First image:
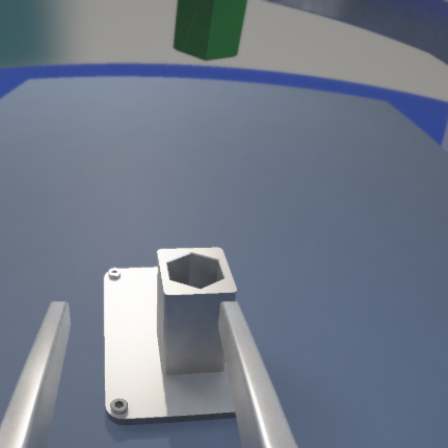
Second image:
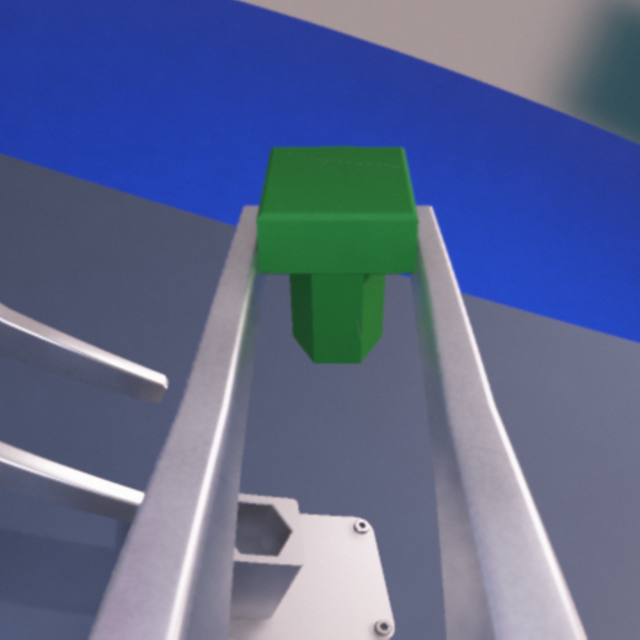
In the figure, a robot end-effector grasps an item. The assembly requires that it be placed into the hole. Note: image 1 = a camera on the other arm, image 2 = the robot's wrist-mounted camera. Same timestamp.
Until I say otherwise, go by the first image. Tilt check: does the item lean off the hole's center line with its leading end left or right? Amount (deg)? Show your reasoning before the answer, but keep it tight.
Leading end at (204, 46)
10 mm back along its center line: (208, 17)
If it were straight, that would be at (205, 14)
The difference has a component of 3.0 px right
At about 3.48 px/mm, that's 3.0 / 3.48 = 0.9 mm
Its top leans asin(0.9 / 10) = 5° that way, so its leading end points left
Final answer: 5° left

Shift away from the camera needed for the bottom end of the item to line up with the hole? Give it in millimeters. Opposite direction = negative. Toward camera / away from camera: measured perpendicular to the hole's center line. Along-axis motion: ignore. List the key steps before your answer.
The first image: leading end at (204, 46), hole at (195, 269)
The second image: leading end at (337, 339), hole at (256, 527)
Let g be the gap along the axis, d the offset away from the first image's camera, and s the offset to the right in the first image
s ≈ -1.1 mm
In the first image it looks 66.9 mm out along the axis: 0.82 g + 0.57 d = 66.9
In the second image it looks -0.5 mm across the axis (right is positive): 0.98 d + 0.21 s = -0.5
Solving: g = 81.8 mm, d = -0.3 mm
Final answer: +0.3

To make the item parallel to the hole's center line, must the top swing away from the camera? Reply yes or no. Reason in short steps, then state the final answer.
If it were straight, the item would be seen about 82° from end-on
It's seen about 64° from end-on
Its top leans 82 - 64 = 18° towards the camera, so its leading end points away from the camera
Final answer: yes

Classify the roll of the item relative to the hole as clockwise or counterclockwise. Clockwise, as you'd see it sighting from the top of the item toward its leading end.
clockwise
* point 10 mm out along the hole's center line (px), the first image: (197, 247)
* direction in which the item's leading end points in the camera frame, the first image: [-0.04, 0.51, 0.86]
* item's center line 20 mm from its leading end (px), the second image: (337, 273)
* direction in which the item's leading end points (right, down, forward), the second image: [0.00, 0.84, 0.54]
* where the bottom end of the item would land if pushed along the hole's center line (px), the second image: (256, 524)
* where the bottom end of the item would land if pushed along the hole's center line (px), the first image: (192, 269)

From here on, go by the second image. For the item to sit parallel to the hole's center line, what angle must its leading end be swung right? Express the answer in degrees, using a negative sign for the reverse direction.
-17

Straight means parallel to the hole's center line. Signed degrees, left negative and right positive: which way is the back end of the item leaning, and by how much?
-17°
